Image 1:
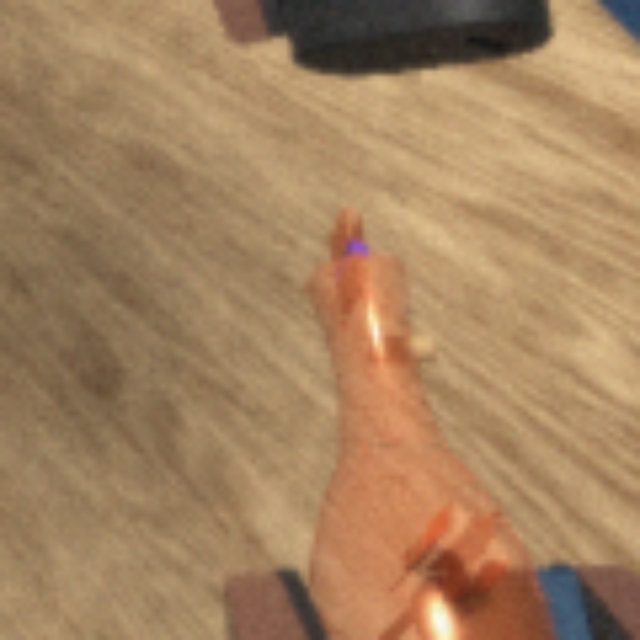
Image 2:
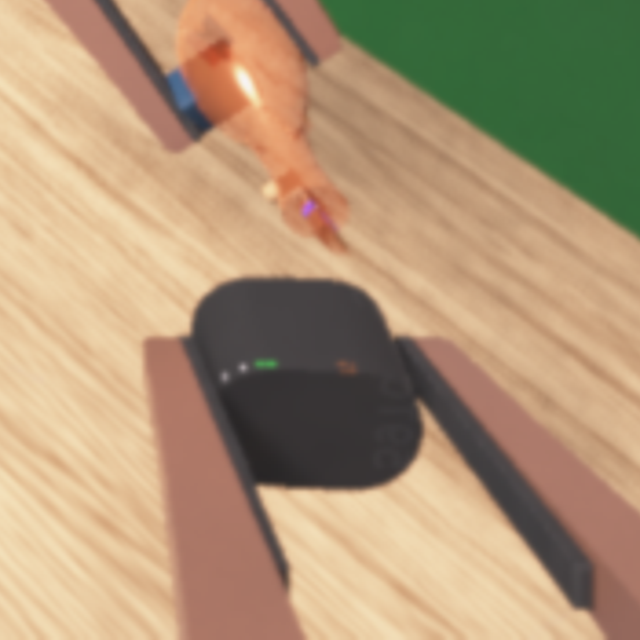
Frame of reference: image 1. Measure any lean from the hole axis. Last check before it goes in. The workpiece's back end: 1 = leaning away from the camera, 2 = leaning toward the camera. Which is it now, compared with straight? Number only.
2
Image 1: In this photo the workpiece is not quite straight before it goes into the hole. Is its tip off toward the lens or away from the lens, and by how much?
Away from the lens, 16°
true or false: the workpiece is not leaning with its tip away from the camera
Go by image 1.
false
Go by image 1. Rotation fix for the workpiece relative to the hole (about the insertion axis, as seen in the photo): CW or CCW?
CCW
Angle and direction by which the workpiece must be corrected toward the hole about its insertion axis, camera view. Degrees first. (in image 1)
38° counterclockwise
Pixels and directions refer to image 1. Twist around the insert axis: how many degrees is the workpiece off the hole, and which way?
38°, clockwise
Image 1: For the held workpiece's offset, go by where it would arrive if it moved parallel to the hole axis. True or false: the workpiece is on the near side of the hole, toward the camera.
False
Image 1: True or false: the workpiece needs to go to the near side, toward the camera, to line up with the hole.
True
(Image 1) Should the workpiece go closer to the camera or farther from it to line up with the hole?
Closer
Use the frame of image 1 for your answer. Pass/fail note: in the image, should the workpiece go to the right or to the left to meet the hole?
To the right
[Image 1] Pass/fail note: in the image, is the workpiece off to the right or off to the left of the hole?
Off to the left
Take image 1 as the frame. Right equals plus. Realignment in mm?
16 mm
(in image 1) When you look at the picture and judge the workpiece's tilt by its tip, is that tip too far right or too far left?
The tip is too far left.
